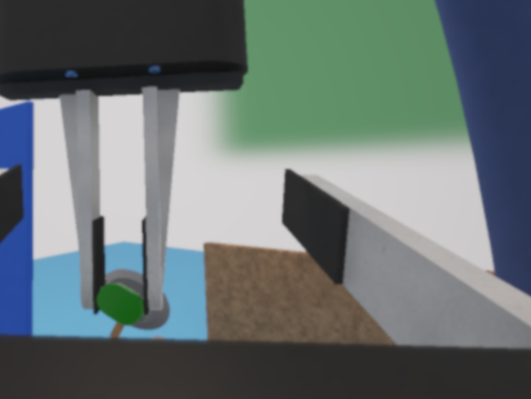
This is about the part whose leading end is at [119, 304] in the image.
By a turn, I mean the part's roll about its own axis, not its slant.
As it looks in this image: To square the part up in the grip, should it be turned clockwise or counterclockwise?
counterclockwise
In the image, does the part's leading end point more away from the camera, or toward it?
toward
